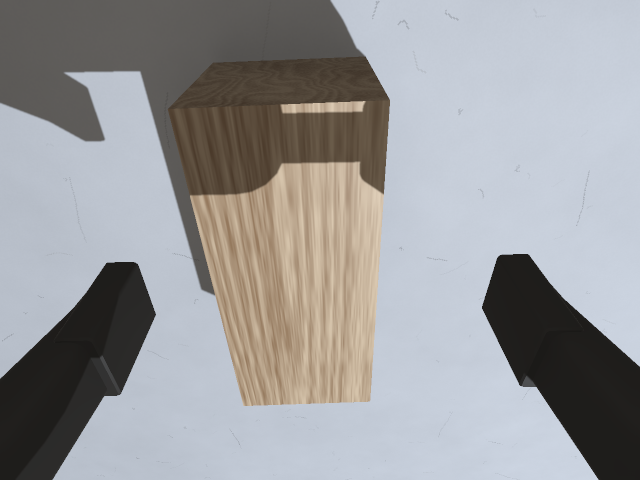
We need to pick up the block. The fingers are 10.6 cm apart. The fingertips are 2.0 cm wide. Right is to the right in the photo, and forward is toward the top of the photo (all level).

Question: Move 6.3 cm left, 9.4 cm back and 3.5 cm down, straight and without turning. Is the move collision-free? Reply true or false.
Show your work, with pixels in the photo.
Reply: Path of the gripper's tip: (318, 286) to (195, 378)
Height above the table: 7.8 cm to 4.3 cm
After 5.9 cm, a finger hits the block at (375, 322).
Answer: false
